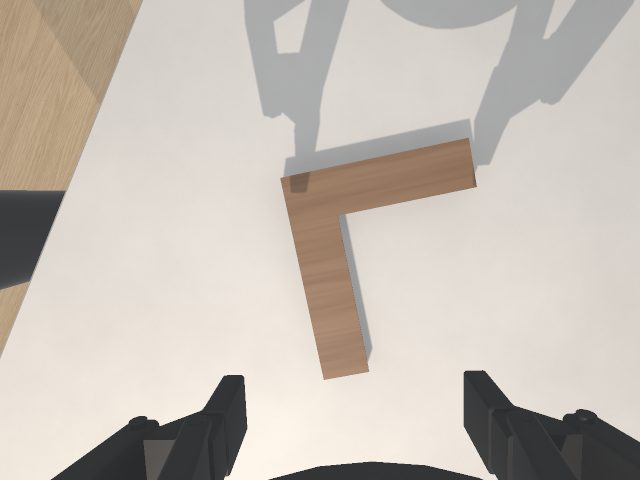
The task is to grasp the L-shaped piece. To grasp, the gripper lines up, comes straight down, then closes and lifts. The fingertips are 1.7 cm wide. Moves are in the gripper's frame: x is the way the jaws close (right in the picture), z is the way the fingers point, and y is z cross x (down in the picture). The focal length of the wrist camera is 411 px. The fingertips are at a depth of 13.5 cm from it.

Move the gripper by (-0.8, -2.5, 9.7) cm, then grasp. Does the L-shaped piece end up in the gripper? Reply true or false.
true
